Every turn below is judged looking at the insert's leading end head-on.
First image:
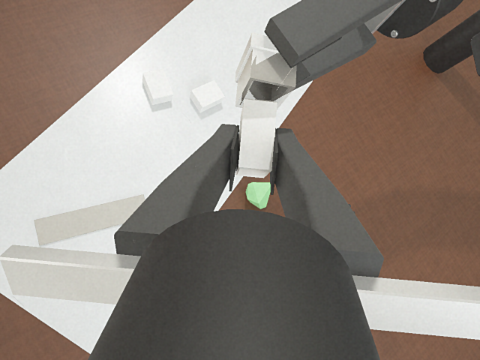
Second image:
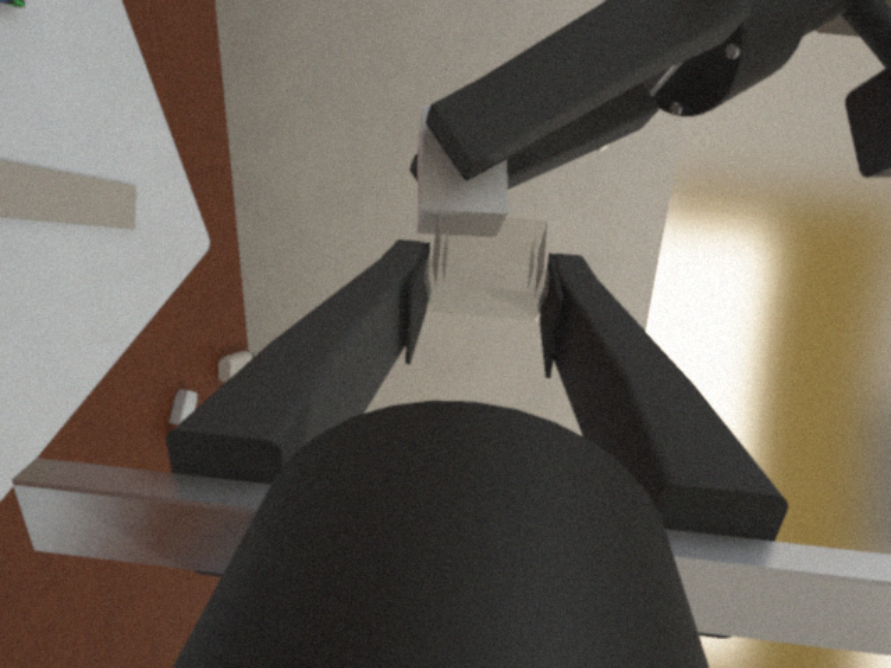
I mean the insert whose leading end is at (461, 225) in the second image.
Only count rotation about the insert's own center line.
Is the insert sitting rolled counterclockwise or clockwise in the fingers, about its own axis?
Counterclockwise
